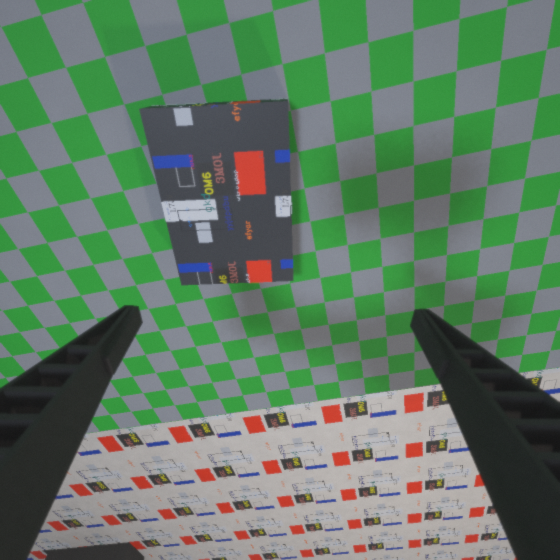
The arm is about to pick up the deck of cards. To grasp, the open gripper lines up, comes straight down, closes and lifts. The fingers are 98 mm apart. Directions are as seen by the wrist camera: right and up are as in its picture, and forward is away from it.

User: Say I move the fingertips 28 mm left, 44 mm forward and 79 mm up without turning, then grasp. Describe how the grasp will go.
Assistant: It's held firmly, and lifts cleanly.

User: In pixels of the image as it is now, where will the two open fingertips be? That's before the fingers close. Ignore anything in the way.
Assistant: (121, 143) and (320, 146)

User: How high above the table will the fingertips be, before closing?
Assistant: 11 mm
